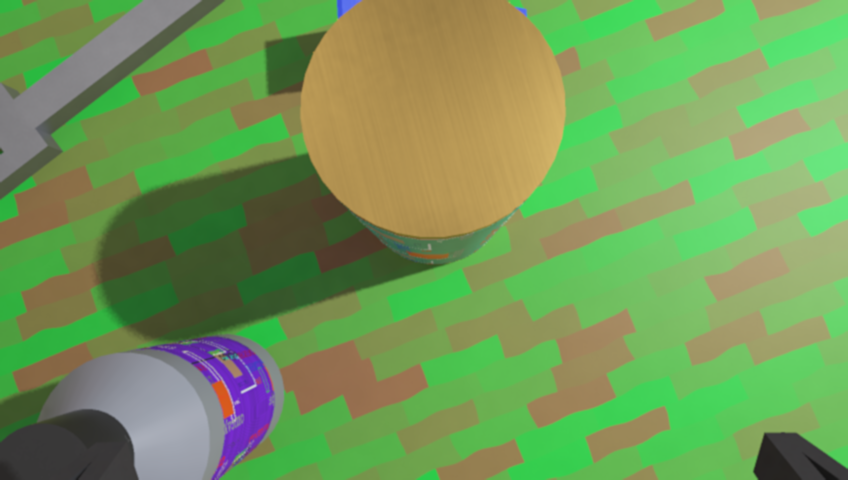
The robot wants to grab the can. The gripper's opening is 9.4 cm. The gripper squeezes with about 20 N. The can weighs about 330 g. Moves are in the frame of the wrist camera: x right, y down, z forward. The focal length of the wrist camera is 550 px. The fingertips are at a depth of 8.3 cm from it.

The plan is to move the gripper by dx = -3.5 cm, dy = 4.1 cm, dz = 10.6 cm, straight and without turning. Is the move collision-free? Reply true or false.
false
